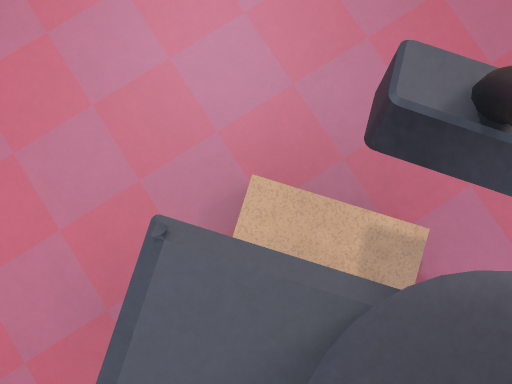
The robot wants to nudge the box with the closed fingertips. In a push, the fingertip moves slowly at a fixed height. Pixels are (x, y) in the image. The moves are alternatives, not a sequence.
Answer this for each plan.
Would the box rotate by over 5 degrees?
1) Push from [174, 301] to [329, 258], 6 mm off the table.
No.
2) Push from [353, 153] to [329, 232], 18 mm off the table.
No.
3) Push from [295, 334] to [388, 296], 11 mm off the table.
Yes.
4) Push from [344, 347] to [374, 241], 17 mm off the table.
Yes.
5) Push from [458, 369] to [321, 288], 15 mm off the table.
No.
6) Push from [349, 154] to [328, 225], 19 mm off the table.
No.
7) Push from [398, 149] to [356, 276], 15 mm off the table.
Yes.
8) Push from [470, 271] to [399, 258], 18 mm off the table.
No.
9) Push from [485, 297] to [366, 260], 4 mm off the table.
No.
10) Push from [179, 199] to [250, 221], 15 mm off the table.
No.
